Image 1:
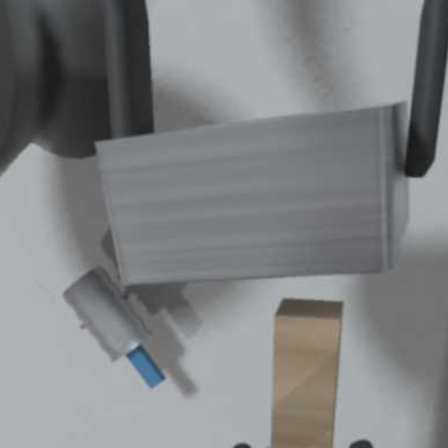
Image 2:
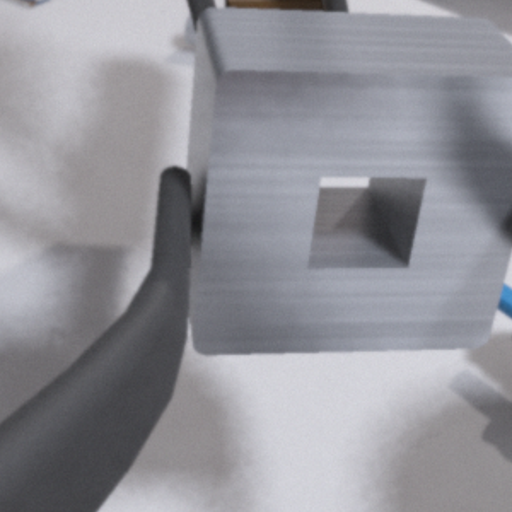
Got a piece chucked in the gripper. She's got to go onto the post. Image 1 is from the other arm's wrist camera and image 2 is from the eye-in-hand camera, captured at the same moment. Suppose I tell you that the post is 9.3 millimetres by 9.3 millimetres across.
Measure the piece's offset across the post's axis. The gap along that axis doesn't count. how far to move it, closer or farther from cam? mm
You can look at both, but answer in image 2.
farther, 1.5 mm
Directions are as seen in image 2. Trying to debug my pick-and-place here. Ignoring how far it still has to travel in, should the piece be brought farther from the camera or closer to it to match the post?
Farther
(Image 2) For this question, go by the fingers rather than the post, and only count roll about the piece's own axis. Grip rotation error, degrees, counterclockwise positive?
-4.9°
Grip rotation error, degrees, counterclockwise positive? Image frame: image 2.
-4.9°
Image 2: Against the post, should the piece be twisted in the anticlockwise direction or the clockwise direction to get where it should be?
anticlockwise
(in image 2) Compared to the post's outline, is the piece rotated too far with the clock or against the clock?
with
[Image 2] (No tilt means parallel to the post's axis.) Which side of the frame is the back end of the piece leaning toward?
Right
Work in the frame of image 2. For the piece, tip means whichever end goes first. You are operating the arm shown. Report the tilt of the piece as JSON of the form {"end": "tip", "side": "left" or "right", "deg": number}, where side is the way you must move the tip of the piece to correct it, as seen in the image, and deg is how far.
{"end": "tip", "side": "right", "deg": 6.8}
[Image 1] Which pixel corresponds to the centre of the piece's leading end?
[278, 249]
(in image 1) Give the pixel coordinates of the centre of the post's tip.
[310, 308]
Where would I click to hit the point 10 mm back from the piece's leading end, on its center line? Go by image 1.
[271, 173]
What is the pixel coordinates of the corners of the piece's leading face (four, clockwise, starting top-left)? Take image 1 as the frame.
[117, 286], [204, 234], [409, 219], [393, 273]
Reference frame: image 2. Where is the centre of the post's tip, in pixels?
[285, 129]
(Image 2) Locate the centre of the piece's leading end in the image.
[330, 146]
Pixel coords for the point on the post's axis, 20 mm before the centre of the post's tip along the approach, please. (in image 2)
[297, 216]
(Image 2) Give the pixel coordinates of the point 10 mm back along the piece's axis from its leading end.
[350, 190]
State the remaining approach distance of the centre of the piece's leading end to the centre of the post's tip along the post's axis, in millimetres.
8.8 mm
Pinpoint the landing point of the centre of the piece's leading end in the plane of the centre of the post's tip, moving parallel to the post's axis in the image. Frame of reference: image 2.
[322, 111]
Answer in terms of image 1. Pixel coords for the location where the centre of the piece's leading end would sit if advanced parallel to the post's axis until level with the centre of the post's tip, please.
[276, 311]
